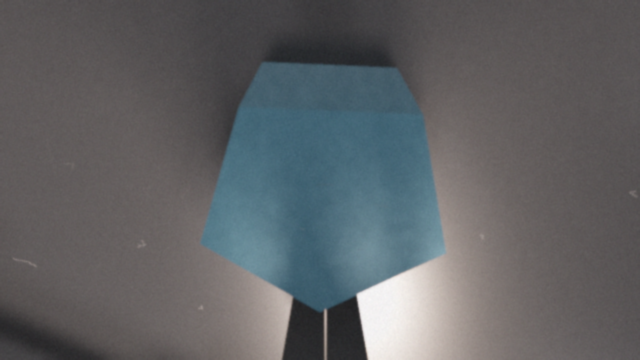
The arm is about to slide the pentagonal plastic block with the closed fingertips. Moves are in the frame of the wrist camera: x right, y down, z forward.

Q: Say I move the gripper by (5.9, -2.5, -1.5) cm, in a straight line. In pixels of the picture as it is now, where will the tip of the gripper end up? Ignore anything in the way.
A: (546, 246)

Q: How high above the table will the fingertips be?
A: 0.8 cm

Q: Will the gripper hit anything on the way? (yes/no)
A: no
